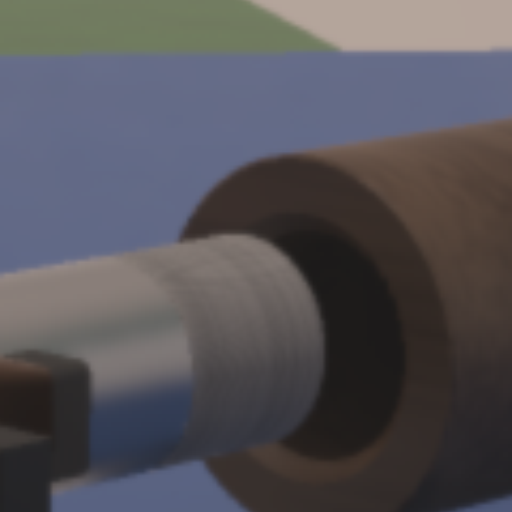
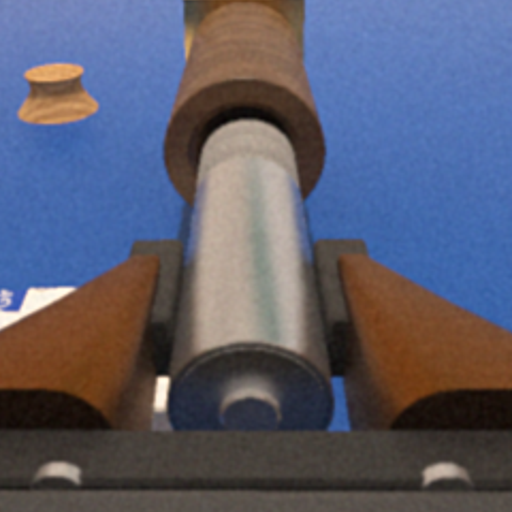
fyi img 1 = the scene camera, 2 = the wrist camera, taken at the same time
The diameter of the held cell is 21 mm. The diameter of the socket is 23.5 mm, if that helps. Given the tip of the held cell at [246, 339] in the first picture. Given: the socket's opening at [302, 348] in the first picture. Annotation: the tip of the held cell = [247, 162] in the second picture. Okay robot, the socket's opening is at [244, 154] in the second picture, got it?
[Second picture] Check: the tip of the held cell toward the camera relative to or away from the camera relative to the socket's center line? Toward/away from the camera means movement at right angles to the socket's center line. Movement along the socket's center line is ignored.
toward

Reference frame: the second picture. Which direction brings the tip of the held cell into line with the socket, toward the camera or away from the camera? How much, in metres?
0.002 m away
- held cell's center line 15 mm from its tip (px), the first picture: [142, 360]
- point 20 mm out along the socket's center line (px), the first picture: [167, 376]
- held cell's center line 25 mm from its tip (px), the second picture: [248, 220]
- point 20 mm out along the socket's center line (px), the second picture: [244, 194]
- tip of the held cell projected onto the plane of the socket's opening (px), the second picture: [247, 145]
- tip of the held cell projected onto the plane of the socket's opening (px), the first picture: [309, 326]
